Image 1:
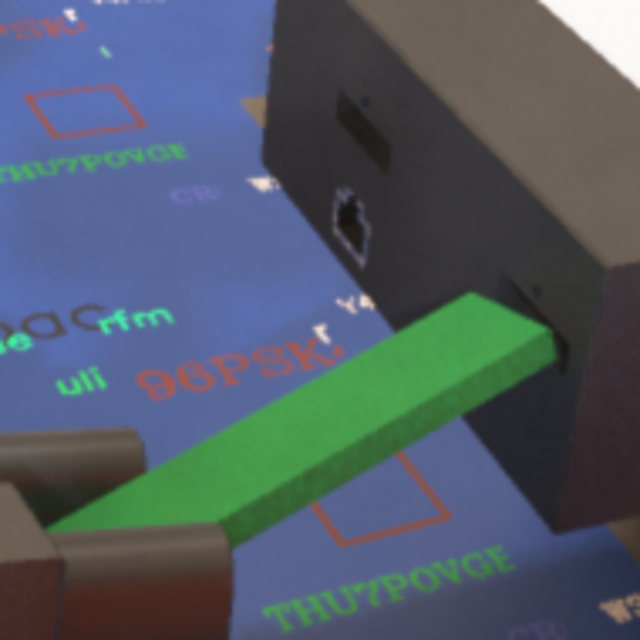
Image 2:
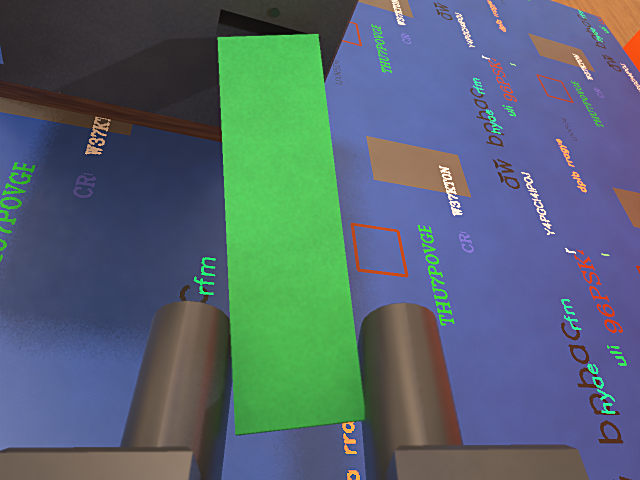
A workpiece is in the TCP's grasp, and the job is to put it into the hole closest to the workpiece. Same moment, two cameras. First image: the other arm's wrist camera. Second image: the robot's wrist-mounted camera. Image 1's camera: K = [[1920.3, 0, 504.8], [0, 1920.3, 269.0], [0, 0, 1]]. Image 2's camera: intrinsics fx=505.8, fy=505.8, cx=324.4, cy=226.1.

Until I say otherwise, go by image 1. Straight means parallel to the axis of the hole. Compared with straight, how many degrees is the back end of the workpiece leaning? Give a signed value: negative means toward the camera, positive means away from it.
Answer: +3°

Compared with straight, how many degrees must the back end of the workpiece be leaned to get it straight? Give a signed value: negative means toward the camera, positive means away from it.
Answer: -3°

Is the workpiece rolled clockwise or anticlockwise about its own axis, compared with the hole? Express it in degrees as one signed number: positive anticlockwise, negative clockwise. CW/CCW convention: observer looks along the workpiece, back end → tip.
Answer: 16

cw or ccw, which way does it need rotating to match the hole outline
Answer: cw

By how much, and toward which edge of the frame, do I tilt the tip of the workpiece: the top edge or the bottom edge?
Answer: 18° toward the bottom edge
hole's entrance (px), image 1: (531, 322)
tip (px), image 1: (514, 324)
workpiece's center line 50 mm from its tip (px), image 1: (239, 481)
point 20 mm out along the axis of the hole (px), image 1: (417, 342)
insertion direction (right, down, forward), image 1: [0.87, -0.14, 0.48]
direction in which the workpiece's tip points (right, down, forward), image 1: [0.79, -0.44, 0.42]
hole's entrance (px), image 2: (268, 35)
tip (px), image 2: (268, 43)
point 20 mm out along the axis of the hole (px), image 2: (267, 93)
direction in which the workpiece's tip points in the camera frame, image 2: [-0.11, -0.94, 0.33]
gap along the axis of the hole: 3 mm
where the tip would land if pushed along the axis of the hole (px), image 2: (268, 34)
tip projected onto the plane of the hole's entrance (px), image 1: (532, 320)

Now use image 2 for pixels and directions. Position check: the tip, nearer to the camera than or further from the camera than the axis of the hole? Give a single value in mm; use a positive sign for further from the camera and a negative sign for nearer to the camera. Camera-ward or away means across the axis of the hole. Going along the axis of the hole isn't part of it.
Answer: 0

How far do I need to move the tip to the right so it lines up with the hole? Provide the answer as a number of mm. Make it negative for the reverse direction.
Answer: 0
